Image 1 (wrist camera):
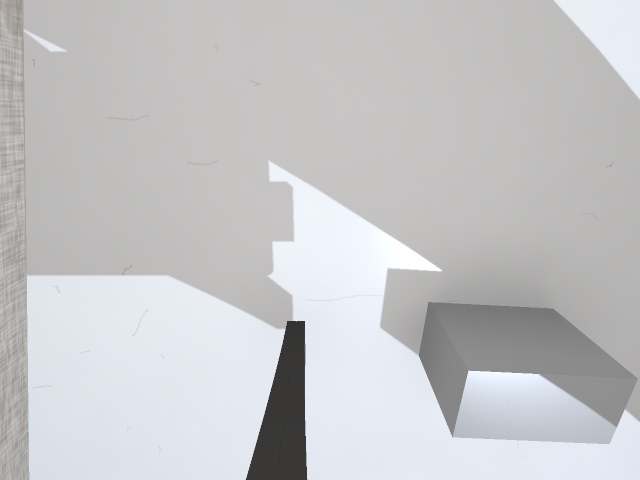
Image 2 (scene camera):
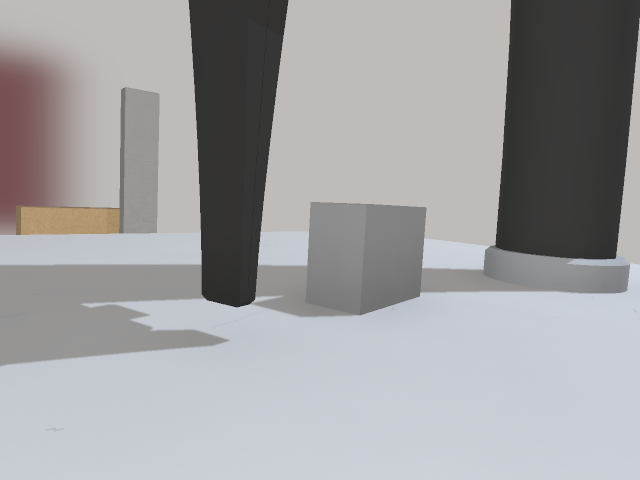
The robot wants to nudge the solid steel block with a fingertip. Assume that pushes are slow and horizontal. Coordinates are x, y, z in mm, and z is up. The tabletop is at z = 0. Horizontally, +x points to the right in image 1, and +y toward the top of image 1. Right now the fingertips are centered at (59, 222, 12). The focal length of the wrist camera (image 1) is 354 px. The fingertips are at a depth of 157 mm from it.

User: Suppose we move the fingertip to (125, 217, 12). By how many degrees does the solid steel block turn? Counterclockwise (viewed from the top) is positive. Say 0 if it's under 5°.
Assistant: 0
